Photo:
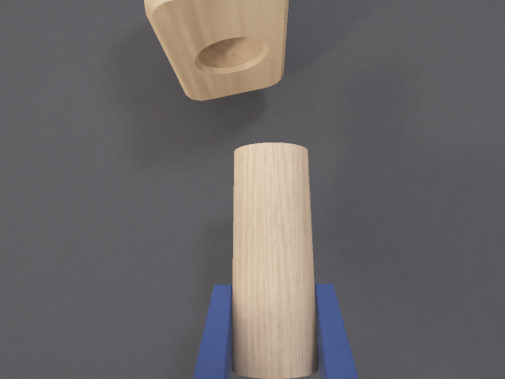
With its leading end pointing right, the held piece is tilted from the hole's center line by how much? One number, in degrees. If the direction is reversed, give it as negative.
12

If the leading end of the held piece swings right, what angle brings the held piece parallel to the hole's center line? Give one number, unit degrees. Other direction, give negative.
-12
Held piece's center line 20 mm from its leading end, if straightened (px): [289, 230]

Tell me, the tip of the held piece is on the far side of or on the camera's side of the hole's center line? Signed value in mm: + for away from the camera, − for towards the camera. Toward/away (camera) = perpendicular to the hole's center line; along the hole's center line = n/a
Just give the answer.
-4.4

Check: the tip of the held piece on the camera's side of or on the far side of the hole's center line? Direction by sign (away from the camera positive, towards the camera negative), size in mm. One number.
-4.4
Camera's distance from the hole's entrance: 13.1 cm
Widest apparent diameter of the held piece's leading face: 74 px
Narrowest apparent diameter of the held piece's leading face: 18 px

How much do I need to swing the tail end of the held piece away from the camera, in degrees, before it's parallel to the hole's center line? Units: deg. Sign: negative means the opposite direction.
1
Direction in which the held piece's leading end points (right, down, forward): [-0.01, -0.93, 0.36]
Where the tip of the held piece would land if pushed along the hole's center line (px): [246, 46]
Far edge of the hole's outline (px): [235, 70]
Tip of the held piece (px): [270, 152]
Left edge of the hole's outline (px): [199, 64]
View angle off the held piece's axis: 76°
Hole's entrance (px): [232, 56]
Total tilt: 12°
